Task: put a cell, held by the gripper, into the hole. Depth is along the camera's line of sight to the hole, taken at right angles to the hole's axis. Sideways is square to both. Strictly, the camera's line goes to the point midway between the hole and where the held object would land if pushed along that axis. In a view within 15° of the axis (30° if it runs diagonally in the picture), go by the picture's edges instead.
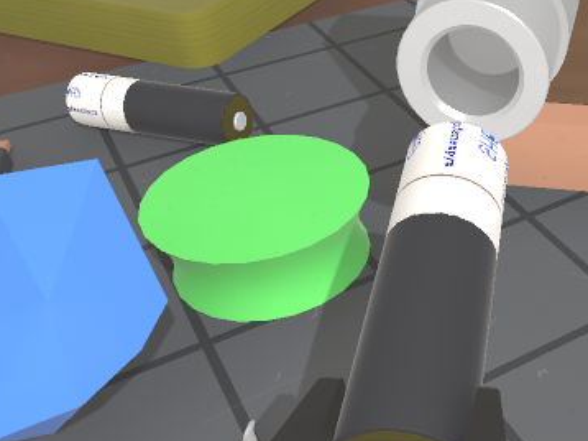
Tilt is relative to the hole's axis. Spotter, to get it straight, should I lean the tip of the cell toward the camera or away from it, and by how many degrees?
Away from the camera, 5°

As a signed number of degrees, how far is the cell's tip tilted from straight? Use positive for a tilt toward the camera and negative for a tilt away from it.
+5°

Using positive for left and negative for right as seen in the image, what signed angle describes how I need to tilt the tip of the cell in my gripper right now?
-7°

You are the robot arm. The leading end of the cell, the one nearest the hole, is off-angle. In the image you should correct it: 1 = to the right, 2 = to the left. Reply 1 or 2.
1

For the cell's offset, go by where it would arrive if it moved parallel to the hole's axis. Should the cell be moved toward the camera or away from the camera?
toward the camera

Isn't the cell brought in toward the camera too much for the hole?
No

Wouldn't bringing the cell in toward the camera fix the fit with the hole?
Yes

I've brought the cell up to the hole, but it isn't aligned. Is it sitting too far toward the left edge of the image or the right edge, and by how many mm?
The right edge, 4.5 mm
